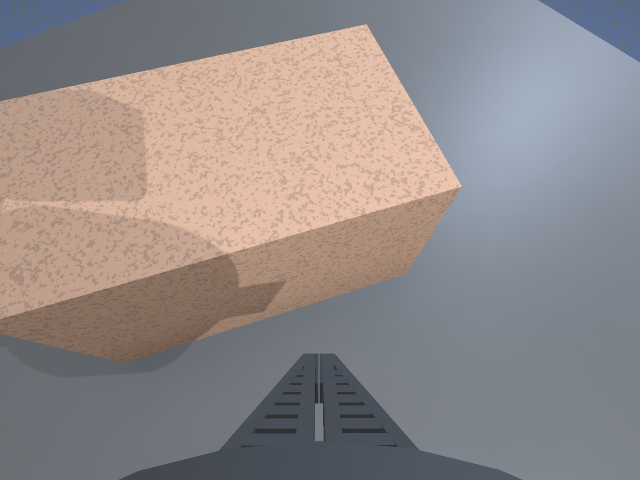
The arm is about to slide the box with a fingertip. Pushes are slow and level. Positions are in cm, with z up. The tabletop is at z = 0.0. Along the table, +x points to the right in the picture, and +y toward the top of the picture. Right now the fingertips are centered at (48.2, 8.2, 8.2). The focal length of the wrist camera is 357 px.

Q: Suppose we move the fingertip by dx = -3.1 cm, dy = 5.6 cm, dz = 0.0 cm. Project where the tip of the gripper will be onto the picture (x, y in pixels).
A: (236, 206)

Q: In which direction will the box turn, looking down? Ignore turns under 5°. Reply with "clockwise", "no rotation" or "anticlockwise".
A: no rotation
